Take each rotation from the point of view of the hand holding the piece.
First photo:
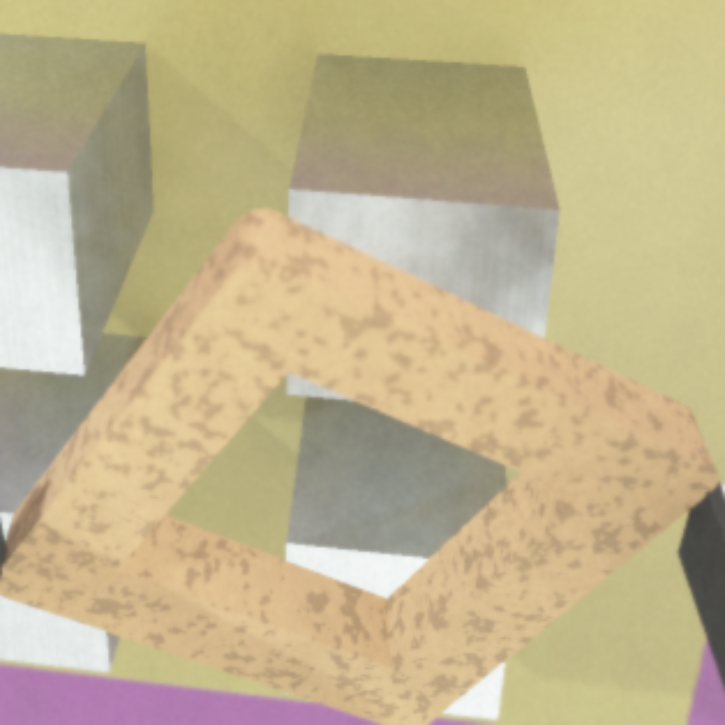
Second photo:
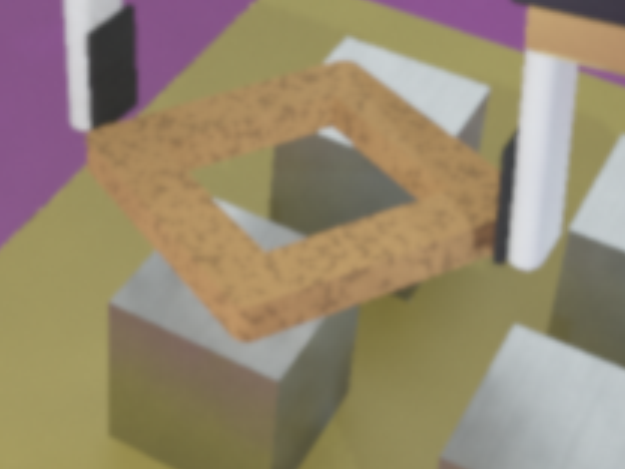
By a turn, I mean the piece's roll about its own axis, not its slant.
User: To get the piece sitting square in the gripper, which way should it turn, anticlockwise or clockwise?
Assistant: anticlockwise
